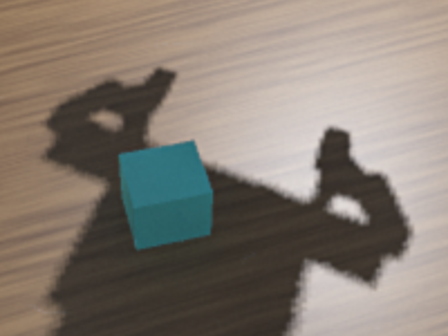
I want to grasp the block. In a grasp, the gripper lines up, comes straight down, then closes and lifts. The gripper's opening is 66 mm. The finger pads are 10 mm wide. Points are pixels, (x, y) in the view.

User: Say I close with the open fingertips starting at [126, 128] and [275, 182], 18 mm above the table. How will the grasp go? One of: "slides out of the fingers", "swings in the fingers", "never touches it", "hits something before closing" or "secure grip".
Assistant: slides out of the fingers
